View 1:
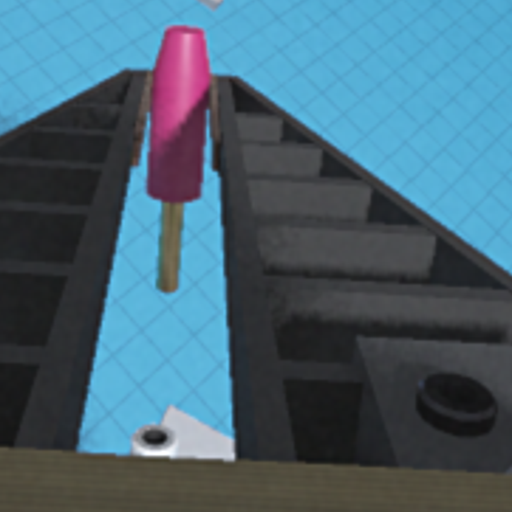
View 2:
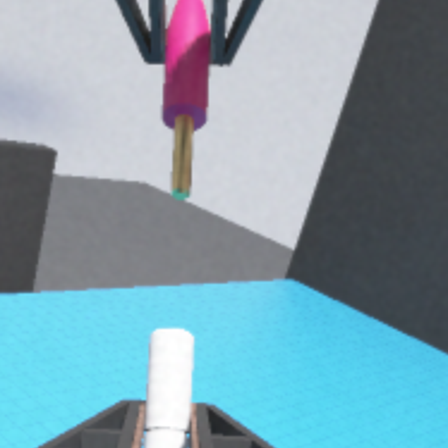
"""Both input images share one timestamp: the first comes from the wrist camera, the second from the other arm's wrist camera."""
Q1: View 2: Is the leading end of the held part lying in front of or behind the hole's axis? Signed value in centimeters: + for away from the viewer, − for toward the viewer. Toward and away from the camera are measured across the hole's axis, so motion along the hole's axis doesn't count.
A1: 0.0
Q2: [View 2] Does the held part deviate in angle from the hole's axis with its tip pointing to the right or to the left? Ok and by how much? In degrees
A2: 0 degrees
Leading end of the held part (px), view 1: (167, 289)
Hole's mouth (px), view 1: (154, 437)
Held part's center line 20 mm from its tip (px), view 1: (174, 181)
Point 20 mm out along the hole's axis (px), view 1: (161, 339)
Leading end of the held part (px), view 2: (180, 196)
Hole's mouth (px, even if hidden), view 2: (171, 335)
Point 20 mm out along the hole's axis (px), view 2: (176, 240)
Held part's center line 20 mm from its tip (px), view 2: (184, 109)
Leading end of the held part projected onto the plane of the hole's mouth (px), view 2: (173, 335)
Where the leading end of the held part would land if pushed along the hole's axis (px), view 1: (156, 437)
